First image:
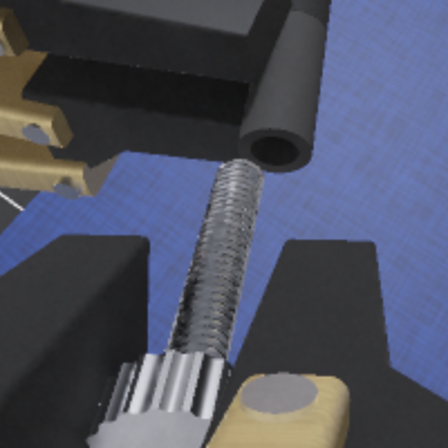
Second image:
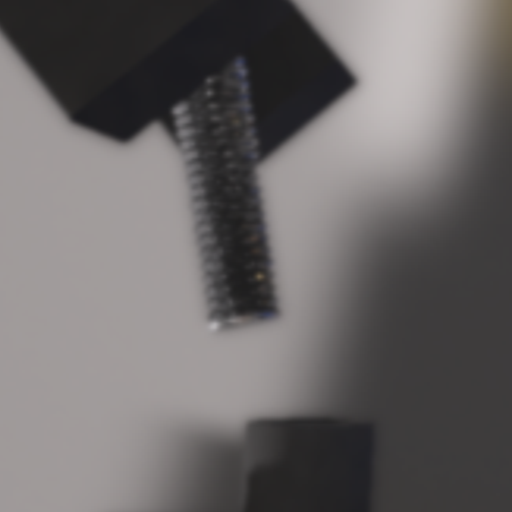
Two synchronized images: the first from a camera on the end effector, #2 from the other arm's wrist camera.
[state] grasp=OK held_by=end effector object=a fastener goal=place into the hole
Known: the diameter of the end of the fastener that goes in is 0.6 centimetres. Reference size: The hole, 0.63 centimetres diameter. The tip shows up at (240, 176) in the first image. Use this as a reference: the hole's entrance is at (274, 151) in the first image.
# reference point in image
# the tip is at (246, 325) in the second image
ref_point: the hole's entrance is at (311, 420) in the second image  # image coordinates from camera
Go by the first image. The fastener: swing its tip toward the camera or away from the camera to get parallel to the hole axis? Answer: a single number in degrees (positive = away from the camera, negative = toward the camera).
-13
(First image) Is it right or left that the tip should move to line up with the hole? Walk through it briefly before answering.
Tip at (240, 176), hole at (274, 151)
Gap along the axis ≈ 7.1 mm
Pushed straight in, it lands at (250, 129)
Its miss has a component of 28.3 px left
Scale that way ≈ 7.79 px/mm
Offset = 28.3 / 7.79 = 3.6 mm
Answer: Right
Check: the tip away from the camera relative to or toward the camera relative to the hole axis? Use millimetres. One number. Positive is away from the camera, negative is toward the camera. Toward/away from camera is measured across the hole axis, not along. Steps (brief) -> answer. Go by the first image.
The first image: tip at (240, 176), hole at (274, 151)
The second image: tip at (246, 325), hole at (311, 420)
Let g be the gap along the axis, d the offset away from the first image's camera, and s the offset to the right in the first image
s ≈ -3.6 mm
In the first image it looks 3.5 mm out along the axis: 0.82 g + 0.57 d + 0.01 s = 3.5
In the second image it looks -5.2 mm across the axis (right is positive): 0.9 d + 0.44 s = -5.2
Solving: g = 7.1 mm, d = -4.0 mm
Answer: -4.0
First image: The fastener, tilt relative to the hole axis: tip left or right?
Right
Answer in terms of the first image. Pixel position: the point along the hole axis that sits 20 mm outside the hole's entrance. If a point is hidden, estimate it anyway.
(250, 299)
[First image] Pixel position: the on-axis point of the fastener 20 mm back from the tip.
(205, 318)
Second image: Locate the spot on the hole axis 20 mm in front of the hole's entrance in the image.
(325, 161)
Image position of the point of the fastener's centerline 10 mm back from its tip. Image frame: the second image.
(226, 196)
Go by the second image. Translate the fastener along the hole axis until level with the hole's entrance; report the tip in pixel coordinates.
(240, 421)
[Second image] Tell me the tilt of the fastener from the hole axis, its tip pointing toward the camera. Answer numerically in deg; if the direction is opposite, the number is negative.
5
